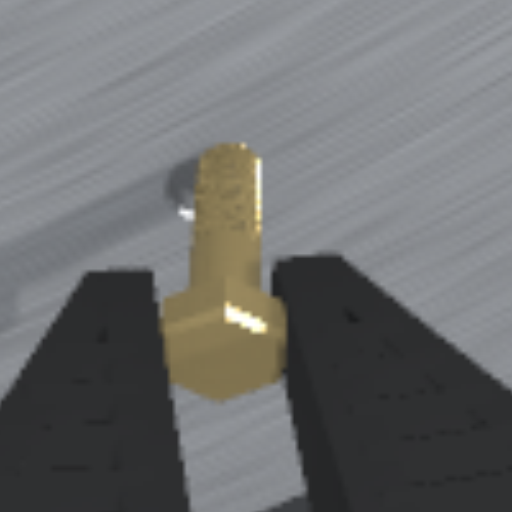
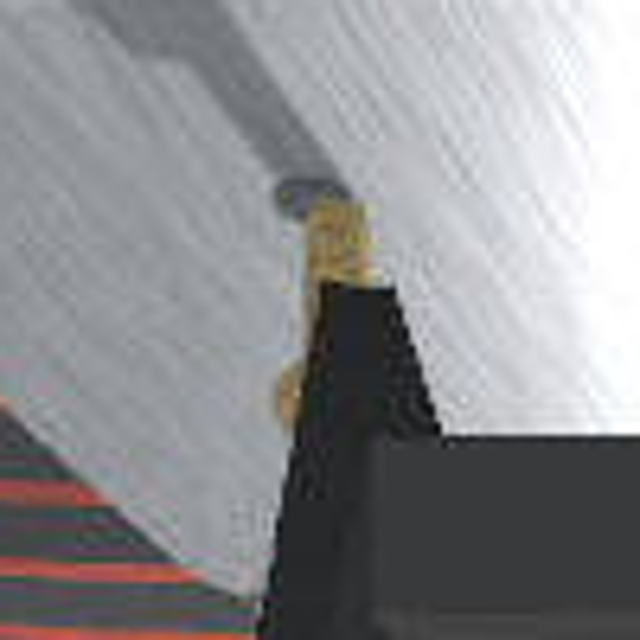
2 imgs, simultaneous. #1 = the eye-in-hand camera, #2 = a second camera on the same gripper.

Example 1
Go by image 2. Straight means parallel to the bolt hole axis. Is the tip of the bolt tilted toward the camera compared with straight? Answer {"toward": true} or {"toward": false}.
{"toward": false}
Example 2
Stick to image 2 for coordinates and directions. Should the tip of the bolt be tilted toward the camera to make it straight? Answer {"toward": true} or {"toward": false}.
{"toward": true}
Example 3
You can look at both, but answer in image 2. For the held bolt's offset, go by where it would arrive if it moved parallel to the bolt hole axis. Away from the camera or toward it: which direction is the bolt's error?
Away from the camera.
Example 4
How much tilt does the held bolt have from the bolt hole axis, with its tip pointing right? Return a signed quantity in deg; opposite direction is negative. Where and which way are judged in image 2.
-1
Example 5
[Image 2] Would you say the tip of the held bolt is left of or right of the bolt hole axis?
Right
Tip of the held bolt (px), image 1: (229, 167)
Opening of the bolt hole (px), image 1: (205, 187)
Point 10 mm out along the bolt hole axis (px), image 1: (222, 270)
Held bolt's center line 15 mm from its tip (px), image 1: (224, 297)
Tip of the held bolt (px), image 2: (336, 220)
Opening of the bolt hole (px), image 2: (309, 200)
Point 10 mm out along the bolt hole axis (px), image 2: (307, 303)
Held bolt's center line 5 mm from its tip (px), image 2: (337, 263)
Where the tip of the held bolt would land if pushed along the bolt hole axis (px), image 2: (336, 215)
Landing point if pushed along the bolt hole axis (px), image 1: (228, 163)
